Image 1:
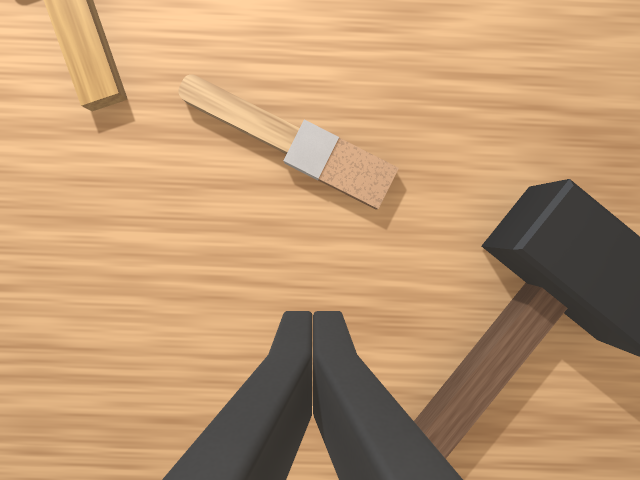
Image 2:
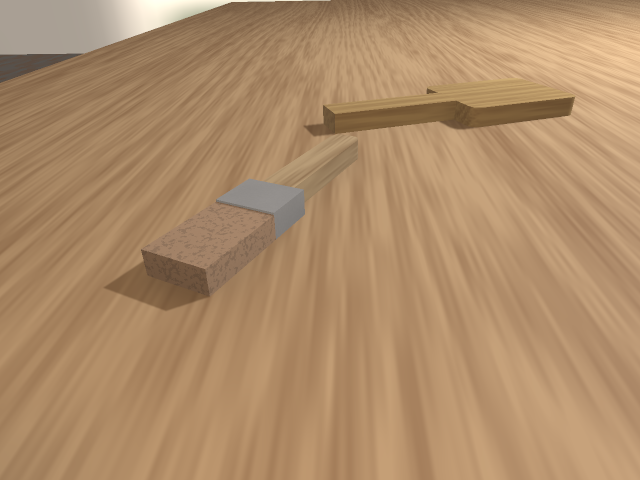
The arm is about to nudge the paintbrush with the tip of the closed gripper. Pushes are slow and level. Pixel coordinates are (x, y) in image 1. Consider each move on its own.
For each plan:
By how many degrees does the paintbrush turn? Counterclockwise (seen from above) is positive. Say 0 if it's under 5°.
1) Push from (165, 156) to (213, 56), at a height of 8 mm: -24
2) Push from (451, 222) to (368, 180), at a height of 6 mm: 0
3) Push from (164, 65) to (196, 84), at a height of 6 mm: 0
